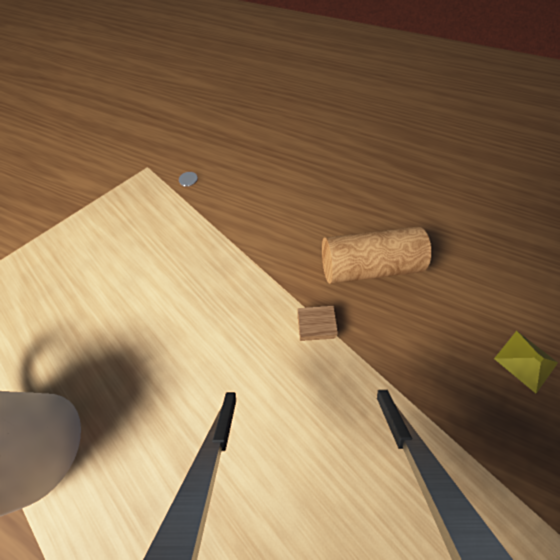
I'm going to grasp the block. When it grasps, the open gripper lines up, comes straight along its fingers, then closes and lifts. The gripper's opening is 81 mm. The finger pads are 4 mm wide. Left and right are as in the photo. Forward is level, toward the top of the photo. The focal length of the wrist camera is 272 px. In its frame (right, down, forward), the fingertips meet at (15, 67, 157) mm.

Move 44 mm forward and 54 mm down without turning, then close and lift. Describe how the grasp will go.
A finger catches its edge, and pushes it aside.

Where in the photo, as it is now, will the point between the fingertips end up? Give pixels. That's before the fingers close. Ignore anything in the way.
(300, 339)

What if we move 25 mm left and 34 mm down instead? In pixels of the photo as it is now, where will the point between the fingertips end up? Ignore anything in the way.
(266, 397)

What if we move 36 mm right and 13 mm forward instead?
(365, 371)

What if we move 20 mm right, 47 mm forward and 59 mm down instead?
(323, 337)

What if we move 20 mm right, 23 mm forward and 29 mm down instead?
(330, 361)
